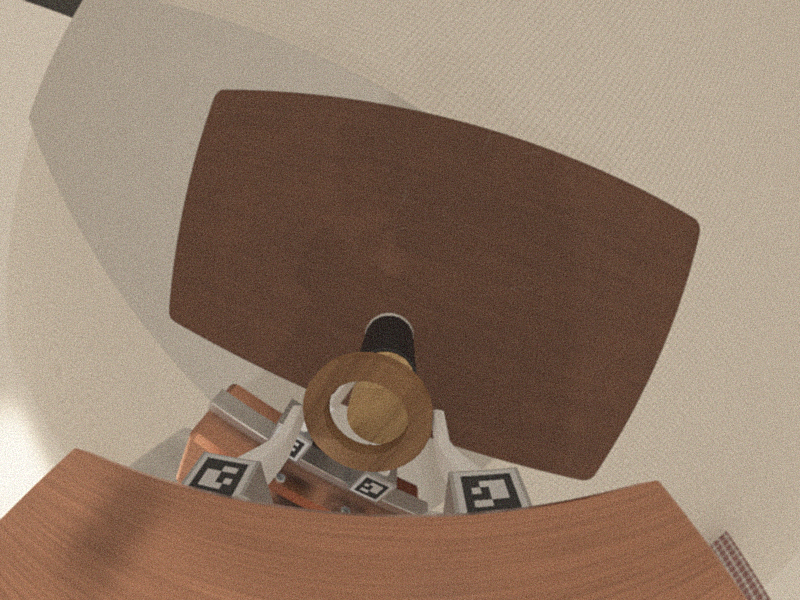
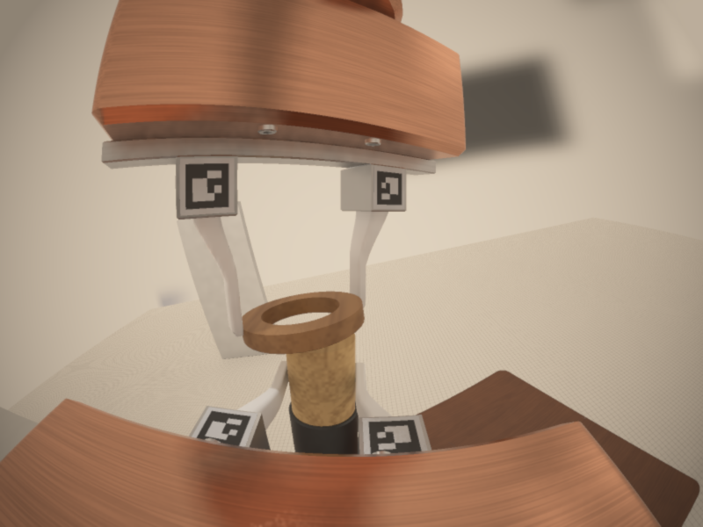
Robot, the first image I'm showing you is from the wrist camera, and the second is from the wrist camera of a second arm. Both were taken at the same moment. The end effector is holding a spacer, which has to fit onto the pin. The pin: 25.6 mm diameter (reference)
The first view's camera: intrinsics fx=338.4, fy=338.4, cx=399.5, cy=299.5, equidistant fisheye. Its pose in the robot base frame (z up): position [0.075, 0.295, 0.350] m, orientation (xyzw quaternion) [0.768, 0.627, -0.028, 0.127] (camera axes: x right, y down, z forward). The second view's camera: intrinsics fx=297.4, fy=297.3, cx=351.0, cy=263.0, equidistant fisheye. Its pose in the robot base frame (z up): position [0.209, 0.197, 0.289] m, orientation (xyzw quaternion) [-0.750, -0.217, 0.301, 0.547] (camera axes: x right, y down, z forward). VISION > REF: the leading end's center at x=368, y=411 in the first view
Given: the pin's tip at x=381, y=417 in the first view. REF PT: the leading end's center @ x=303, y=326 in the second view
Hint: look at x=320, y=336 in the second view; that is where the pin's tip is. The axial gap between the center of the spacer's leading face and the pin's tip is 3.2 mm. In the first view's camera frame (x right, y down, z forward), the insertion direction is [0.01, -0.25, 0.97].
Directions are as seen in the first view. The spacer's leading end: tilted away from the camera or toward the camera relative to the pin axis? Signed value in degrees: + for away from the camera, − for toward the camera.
4.5

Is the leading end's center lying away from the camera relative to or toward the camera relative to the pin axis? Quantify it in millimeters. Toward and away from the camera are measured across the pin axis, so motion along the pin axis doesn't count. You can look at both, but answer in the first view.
toward, 4.3 mm

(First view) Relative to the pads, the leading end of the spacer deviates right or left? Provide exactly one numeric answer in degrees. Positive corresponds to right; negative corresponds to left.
6.0

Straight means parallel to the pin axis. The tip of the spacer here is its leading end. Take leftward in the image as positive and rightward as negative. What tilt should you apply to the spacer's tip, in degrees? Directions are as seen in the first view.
6.6°

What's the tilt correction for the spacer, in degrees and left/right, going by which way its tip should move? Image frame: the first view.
6.6° left

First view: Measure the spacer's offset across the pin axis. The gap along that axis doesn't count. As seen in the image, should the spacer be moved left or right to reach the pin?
Right
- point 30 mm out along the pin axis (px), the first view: x=375, y=473
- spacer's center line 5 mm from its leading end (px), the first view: x=366, y=418
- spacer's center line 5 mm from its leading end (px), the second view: x=300, y=313
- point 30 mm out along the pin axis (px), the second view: x=317, y=253
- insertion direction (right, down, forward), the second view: [0.00, 0.98, 0.19]
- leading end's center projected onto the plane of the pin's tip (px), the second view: x=303, y=334
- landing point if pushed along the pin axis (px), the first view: x=369, y=406

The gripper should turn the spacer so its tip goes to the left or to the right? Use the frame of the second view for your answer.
So the tip goes to the left.
